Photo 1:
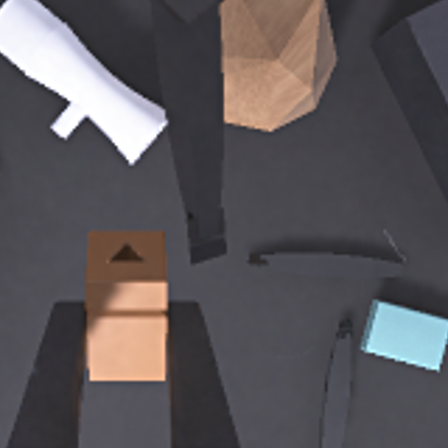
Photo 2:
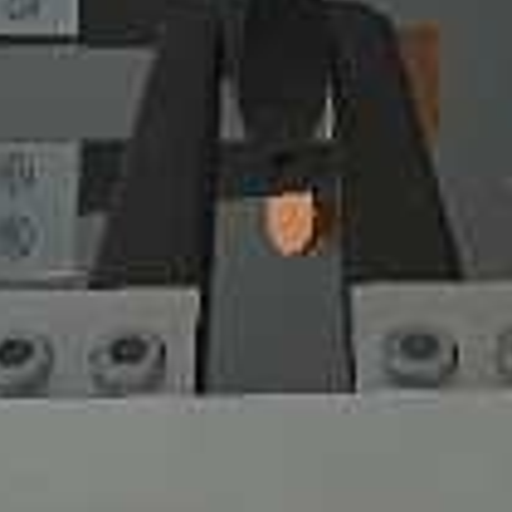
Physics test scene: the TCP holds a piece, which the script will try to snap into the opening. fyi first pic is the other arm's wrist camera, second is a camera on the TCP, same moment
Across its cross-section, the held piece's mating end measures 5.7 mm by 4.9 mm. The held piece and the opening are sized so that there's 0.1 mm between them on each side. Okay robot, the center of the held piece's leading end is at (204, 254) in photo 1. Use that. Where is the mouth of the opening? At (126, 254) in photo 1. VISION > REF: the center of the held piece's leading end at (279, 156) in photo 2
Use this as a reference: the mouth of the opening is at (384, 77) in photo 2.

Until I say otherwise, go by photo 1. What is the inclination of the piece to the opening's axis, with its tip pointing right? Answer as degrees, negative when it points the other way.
6.2
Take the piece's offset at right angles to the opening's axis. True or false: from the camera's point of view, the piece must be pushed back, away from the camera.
True
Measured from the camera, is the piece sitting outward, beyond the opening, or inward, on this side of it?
Inward
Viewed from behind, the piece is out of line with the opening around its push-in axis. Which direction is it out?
Counterclockwise
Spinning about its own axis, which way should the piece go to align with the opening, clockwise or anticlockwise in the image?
It should go clockwise.
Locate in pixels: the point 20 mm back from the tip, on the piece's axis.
(194, 133)
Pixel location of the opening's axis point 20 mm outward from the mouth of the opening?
(125, 149)
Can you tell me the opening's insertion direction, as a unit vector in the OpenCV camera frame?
[0.00, 0.80, 0.60]
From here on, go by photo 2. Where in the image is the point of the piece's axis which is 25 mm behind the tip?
(278, 98)
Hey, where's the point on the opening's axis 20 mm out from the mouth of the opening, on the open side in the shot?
(393, 44)
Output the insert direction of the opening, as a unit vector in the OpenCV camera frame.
[0.01, 0.28, 0.96]
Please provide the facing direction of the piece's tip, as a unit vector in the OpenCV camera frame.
[0.00, 0.38, 0.93]
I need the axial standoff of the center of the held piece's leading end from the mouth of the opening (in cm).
1.07
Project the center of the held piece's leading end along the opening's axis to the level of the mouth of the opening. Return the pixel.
(280, 168)
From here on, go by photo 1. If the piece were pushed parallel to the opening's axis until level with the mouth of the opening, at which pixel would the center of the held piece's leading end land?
(201, 309)
